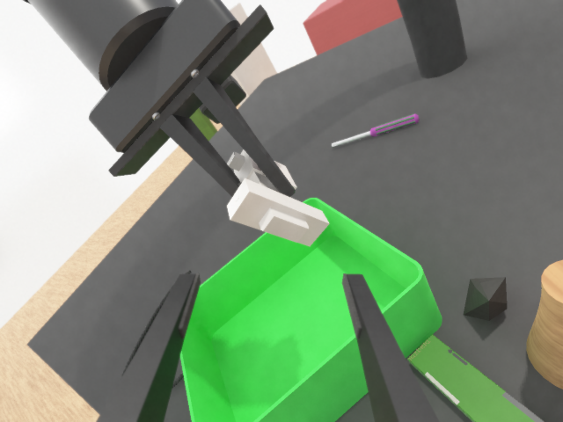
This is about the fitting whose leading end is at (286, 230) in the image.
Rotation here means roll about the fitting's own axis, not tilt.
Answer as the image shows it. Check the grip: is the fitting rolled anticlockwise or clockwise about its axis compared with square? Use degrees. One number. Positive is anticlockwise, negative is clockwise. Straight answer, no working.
16.1
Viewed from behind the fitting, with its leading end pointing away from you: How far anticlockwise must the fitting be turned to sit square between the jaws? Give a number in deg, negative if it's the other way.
16.1
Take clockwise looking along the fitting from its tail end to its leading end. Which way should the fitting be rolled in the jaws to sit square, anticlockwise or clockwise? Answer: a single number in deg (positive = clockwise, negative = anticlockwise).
-16.1
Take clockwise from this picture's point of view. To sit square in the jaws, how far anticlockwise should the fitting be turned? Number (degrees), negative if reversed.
-16.1
